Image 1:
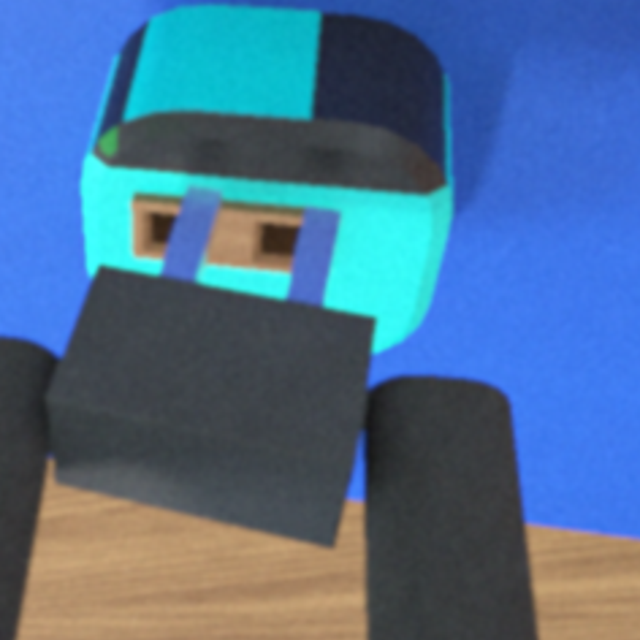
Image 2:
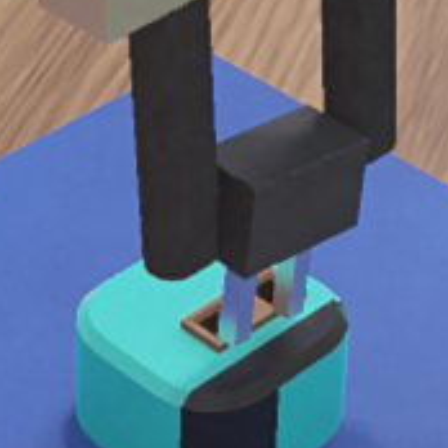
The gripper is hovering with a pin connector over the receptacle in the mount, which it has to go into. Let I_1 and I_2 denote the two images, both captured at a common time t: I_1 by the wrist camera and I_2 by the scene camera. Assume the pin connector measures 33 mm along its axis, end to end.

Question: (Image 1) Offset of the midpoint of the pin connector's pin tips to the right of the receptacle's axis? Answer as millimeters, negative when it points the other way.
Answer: 3.3
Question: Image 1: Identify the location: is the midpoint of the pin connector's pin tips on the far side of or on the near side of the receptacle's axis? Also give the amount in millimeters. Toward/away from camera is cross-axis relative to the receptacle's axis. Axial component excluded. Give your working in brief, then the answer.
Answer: Image 1: tip at (262, 210), receptacle at (226, 239)
Image 2: tip at (260, 324), receptacle at (244, 304)
Let g be the gap along the axis, d the offset away from image 1's camera, and s the offset to the right in image 1
s ≈ 3.3 mm
In image 1 it looks -3.4 mm out along the axis: 0.71 g + 0.7 d - 0.01 s = -3.4
In image 2 it looks 2.7 mm across the axis (right is positive): -0.71 d - 0.71 s = 2.7
Solving: g = 2.3 mm, d = -7.1 mm
=> 7.1 mm to the near side
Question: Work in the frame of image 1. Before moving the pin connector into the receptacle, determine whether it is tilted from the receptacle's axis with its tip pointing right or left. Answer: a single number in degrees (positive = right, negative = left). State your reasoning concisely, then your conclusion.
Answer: Tip at (262, 210)
30 mm back along its center line: (199, 449)
If it were straight, that would be at (231, 455)
The difference has a component of 32.3 px left
At about 11.96 px/mm, that's 32.3 / 11.96 = 2.7 mm
Its back end leans asin(2.7 / 30) = 5° that way, so its tip points right
=> 5
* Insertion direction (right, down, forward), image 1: [0.20, -0.72, 0.66]
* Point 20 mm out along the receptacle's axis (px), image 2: (249, 202)
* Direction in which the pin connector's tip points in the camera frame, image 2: [-0.07, 0.92, 0.38]
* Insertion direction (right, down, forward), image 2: [0.00, 0.90, 0.44]
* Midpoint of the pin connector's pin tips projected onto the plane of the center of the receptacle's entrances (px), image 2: (260, 335)
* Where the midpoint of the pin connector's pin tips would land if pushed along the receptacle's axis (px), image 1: (264, 195)
